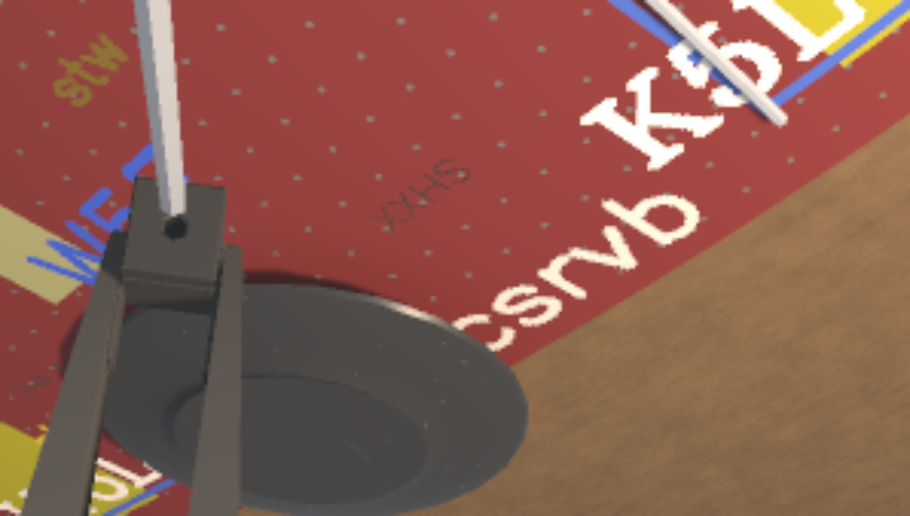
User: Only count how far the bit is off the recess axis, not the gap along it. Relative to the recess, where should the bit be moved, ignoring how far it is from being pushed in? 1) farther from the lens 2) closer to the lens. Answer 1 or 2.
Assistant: 1
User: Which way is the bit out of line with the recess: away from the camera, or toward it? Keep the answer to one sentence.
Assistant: It is out of line toward the camera.
